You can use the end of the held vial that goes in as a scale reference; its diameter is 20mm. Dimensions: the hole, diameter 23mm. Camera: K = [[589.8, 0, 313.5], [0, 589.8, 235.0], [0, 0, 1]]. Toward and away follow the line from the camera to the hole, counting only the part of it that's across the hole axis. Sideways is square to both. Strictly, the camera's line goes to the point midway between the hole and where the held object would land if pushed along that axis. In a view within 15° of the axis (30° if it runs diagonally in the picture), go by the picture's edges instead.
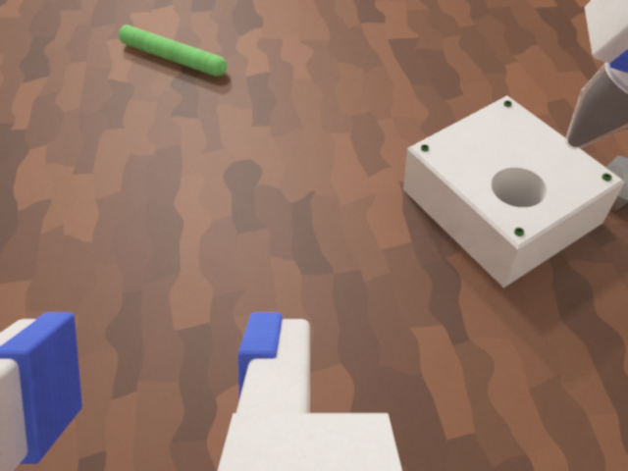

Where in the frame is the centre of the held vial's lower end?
x=571, y=144
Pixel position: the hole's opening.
x=518, y=186
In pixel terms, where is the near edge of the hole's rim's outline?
x=511, y=205
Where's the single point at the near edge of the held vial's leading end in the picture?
x=570, y=148
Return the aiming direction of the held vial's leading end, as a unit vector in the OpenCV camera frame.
[-0.32, 0.56, 0.76]
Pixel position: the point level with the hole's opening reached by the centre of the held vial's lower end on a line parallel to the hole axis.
x=544, y=211
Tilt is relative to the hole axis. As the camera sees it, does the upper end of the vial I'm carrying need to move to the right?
No
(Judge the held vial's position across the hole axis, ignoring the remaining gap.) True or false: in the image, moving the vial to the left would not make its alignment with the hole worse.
True
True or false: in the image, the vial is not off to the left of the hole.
True
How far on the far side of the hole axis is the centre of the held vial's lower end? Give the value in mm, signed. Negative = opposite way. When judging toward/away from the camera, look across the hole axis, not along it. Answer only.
-9
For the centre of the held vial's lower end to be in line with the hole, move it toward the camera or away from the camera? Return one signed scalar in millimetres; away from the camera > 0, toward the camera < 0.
9
